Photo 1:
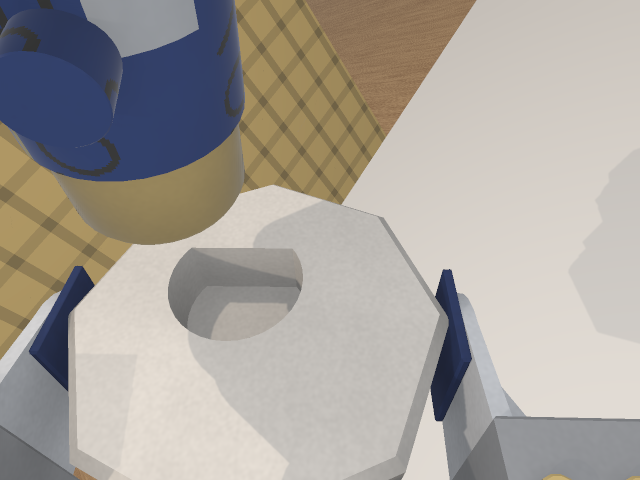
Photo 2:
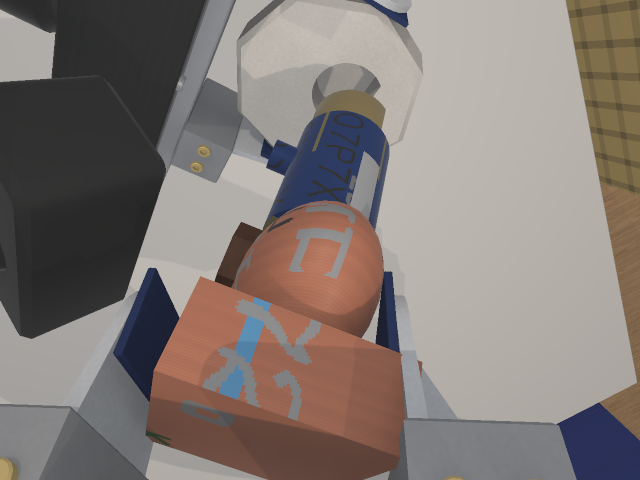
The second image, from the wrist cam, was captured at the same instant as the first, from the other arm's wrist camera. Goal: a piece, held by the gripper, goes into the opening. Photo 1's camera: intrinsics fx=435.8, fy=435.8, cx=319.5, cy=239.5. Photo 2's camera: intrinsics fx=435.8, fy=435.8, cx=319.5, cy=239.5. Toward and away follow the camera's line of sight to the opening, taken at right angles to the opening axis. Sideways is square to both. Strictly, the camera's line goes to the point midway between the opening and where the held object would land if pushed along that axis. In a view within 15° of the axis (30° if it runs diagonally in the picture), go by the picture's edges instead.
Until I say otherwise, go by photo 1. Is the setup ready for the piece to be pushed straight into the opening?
Not yet. Tilt the piece's back end 2° to the left and 5° away from the viewer, pivoting on its leading end. Twist it 9° clockwise, as seen from its back end. Move the piece 4.9 mm to the right and 2.7 mm toward the viewer. Then push it straight in.
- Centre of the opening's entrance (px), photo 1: [236, 279]
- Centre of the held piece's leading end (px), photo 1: [163, 181]
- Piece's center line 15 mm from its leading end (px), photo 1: [125, 76]
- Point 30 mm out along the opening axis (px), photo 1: [188, 124]
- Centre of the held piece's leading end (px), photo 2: [352, 123]
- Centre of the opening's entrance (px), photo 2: [346, 97]
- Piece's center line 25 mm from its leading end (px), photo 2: [334, 184]
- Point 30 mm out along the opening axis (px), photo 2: [337, 156]
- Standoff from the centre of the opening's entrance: 21.3 mm
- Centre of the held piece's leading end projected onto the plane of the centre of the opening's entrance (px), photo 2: [357, 83]
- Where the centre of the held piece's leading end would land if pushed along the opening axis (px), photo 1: [202, 277]
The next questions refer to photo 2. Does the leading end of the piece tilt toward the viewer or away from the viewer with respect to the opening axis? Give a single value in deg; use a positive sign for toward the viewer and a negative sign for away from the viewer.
2
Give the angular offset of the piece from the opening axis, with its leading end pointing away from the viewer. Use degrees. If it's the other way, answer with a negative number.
-2
